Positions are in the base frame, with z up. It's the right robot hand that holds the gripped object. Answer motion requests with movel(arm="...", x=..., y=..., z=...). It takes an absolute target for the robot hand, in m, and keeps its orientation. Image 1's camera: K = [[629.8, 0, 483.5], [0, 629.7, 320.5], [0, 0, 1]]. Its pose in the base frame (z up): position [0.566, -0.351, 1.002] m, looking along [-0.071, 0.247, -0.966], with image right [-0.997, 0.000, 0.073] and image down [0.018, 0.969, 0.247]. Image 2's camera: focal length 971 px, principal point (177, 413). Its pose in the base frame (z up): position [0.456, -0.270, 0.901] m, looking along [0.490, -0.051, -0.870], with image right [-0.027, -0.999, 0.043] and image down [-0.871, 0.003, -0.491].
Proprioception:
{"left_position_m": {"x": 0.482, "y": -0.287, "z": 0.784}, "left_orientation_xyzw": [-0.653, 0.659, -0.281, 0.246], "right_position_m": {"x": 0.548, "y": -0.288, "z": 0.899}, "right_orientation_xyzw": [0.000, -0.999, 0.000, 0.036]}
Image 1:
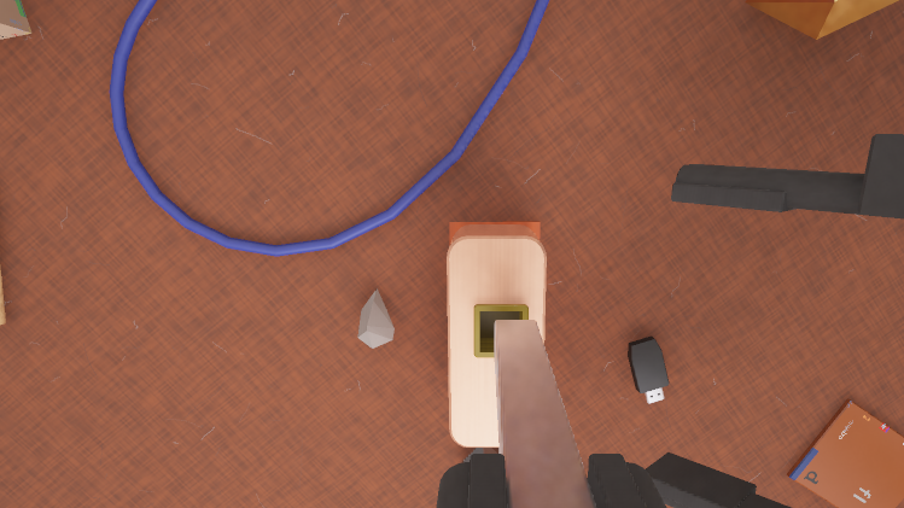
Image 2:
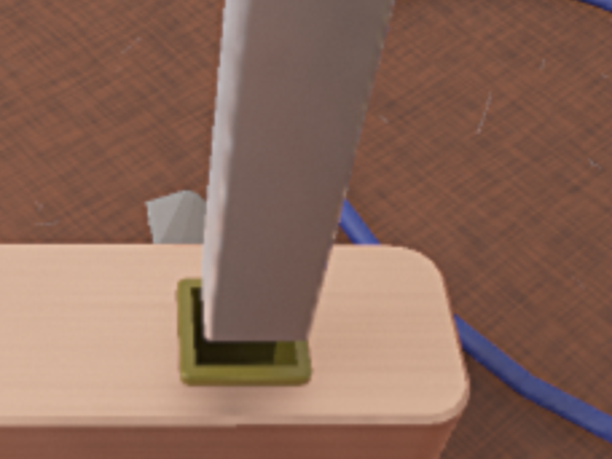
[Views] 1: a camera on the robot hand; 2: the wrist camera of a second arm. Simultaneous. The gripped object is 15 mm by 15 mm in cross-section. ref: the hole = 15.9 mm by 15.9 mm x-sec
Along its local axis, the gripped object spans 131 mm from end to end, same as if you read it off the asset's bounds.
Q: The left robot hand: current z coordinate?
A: 0.784 m
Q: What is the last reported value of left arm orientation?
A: [-0.653, 0.659, -0.281, 0.246]
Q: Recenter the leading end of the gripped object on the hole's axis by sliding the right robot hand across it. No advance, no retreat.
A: movel(arm="right", x=0.553, y=-0.288, z=0.899)
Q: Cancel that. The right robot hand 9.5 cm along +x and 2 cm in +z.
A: movel(arm="right", x=0.643, y=-0.288, z=0.919)
